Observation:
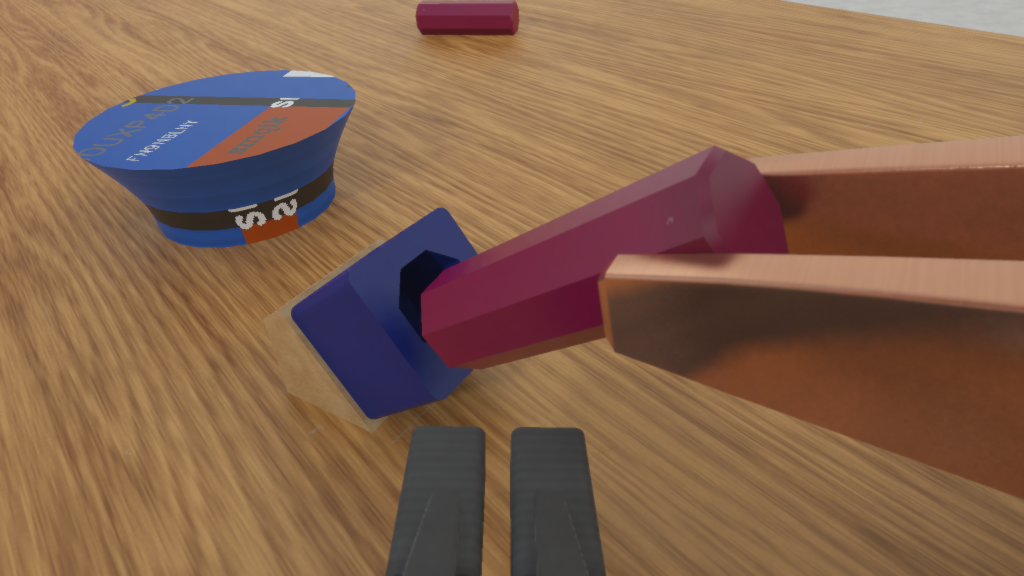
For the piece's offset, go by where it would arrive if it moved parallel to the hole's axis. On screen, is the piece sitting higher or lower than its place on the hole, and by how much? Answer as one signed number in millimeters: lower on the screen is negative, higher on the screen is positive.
-4.5 mm
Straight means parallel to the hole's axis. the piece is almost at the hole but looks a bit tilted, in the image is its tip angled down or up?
its tip is angled up.
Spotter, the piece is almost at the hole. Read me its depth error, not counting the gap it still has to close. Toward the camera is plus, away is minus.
+5.3 mm
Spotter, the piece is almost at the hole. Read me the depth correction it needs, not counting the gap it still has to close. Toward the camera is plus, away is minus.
-5.3 mm
